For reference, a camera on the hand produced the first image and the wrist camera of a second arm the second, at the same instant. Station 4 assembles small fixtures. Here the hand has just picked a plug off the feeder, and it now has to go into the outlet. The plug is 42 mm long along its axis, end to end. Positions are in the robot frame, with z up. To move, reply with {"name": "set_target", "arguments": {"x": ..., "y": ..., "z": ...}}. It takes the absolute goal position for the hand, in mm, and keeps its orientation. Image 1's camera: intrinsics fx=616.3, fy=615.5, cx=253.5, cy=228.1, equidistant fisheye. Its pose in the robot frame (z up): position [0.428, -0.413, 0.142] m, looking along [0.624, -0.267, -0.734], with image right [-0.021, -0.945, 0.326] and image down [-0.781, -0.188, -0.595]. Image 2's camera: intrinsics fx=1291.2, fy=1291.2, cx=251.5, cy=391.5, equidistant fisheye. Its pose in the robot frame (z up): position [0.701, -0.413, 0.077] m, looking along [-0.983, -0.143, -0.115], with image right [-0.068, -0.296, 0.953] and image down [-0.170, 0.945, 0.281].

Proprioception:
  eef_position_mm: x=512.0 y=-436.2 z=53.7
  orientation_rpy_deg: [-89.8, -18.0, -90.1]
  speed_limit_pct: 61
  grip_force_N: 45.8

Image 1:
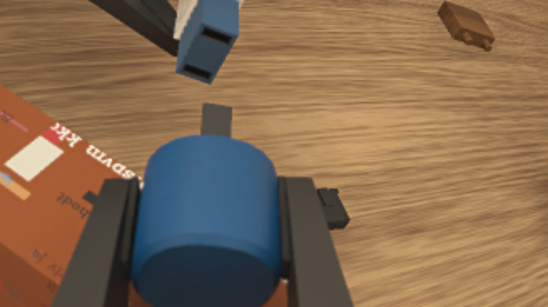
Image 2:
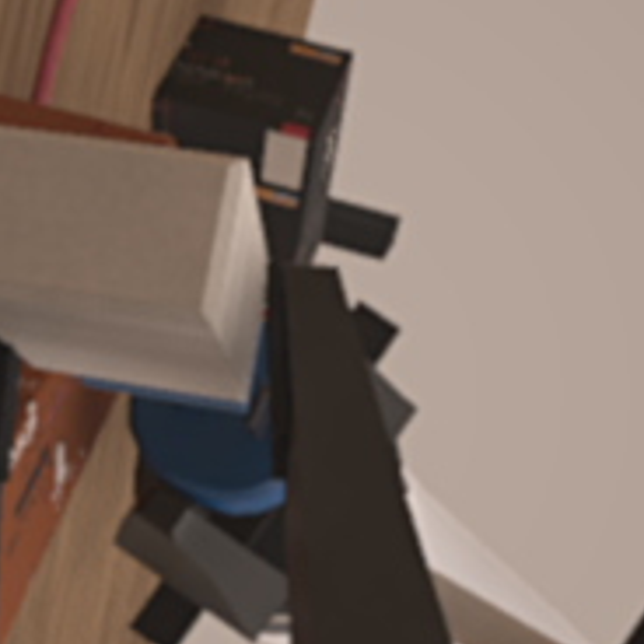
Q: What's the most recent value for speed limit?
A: 61%
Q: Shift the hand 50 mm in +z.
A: {"name": "set_target", "arguments": {"x": 512.0, "y": -436.2, "z": 103.7}}
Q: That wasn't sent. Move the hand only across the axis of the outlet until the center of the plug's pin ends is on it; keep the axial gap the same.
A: {"name": "set_target", "arguments": {"x": 512.0, "y": -434.1, "z": 52.5}}
